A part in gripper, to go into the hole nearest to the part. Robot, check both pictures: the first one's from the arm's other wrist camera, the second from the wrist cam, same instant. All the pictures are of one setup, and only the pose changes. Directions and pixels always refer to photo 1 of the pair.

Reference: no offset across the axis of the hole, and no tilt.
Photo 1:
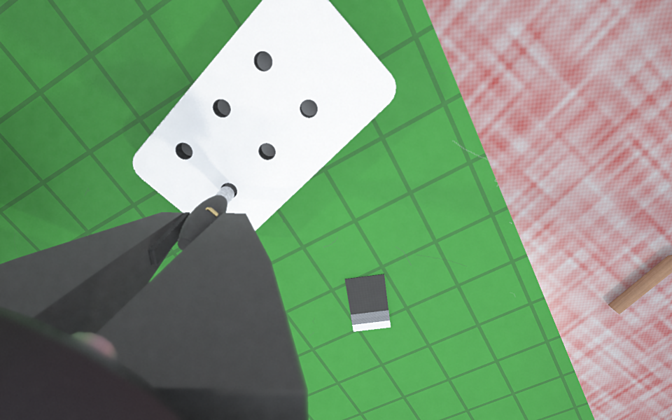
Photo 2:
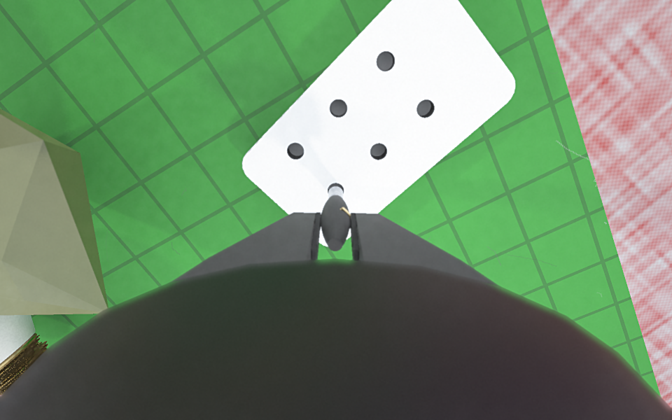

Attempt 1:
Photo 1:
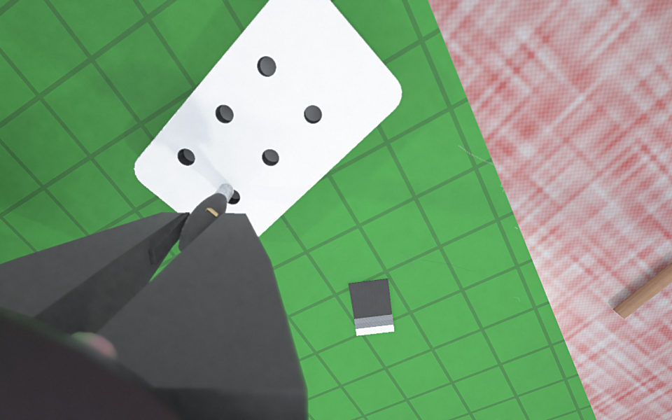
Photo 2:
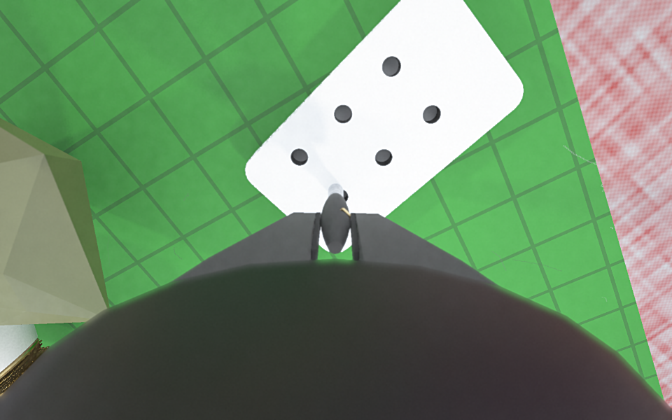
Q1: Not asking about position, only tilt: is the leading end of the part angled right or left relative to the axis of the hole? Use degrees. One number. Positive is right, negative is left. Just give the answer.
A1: -0.1
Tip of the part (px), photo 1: (226, 190)

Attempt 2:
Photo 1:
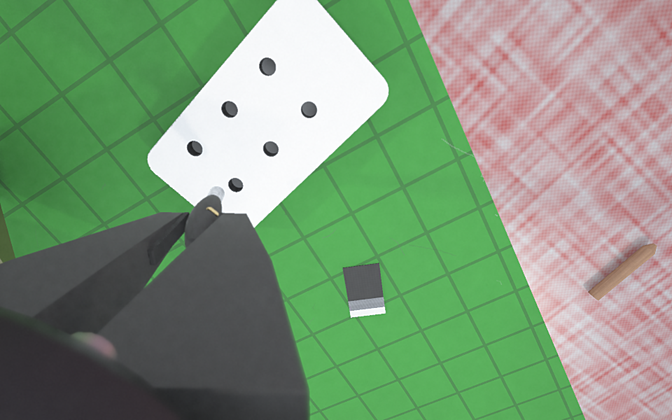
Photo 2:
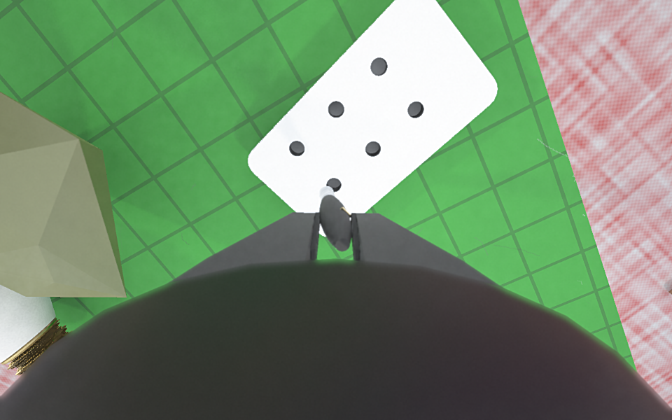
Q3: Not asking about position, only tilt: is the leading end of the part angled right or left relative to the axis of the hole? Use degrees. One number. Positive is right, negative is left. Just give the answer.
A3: -7.7
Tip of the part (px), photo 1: (217, 192)
